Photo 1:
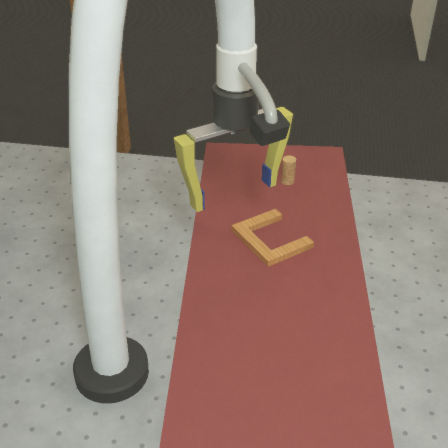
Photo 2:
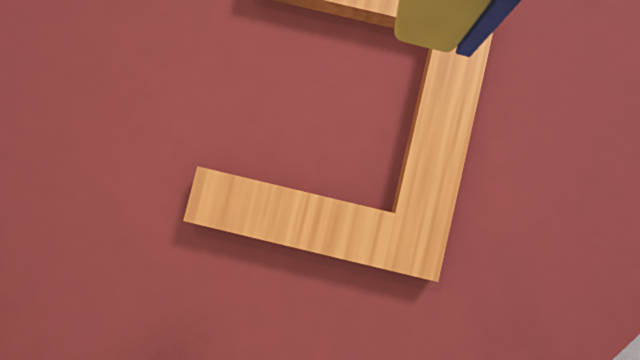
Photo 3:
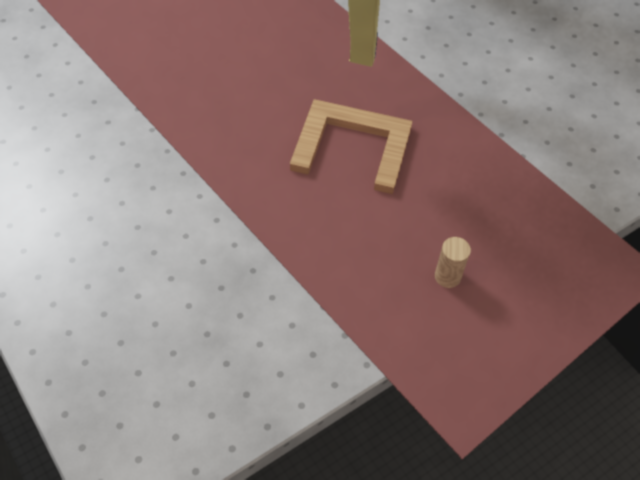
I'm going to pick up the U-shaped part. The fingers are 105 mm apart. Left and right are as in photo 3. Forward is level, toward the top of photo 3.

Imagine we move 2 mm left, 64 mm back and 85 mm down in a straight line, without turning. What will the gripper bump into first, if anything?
Nothing
